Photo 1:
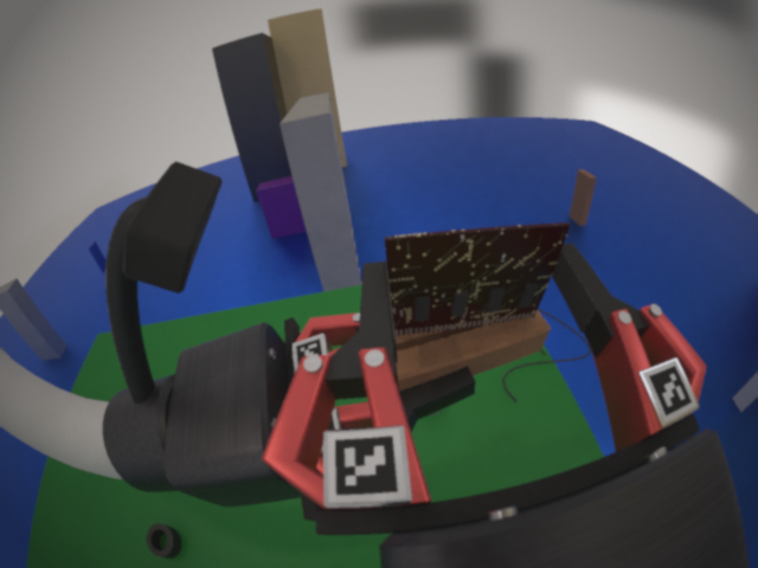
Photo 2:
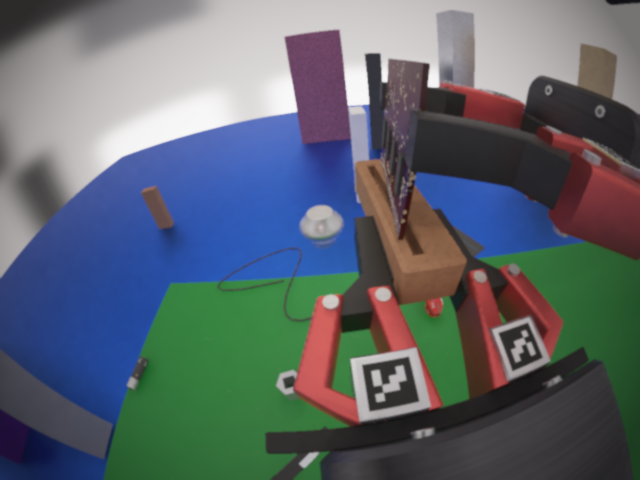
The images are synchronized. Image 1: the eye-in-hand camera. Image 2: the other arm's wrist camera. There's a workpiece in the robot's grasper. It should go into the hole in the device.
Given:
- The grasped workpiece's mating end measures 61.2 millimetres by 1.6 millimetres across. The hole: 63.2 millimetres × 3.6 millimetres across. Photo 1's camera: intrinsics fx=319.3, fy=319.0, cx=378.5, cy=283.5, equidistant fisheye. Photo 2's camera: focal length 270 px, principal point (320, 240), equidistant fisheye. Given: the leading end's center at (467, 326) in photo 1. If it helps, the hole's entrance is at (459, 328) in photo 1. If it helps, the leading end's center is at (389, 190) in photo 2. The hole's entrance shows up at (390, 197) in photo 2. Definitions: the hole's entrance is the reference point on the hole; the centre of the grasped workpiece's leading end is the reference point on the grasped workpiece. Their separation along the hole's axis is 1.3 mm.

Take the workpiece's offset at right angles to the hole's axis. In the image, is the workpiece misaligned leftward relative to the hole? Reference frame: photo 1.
No
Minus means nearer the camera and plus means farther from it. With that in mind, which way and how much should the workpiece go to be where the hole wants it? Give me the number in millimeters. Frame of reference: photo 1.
-1 mm
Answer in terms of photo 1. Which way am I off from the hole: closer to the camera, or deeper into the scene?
Deeper into the scene.
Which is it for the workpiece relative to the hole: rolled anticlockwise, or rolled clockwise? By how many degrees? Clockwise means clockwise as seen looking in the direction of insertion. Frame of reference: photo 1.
Clockwise, 10 degrees
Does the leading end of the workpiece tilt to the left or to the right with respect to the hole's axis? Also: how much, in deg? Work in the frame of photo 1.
Left, 2 degrees
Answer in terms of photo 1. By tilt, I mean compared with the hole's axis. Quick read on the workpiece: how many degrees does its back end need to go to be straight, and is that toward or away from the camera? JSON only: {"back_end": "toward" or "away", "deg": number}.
{"back_end": "away", "deg": 4}
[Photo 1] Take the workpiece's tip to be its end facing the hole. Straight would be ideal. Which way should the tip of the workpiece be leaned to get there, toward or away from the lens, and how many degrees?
Toward the lens, 4°
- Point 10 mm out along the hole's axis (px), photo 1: (461, 312)
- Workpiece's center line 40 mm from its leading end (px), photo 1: (481, 252)
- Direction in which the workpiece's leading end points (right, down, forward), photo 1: [0.09, 0.68, 0.72]
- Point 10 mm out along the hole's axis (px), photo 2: (391, 174)
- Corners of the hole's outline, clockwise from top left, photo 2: (367, 165), (374, 164), (425, 252), (414, 253)
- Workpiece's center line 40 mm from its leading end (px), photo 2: (400, 86)
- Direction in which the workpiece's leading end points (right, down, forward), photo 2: [0.02, 0.78, 0.63]
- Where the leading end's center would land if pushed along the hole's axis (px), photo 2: (389, 193)
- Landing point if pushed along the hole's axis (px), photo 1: (466, 328)
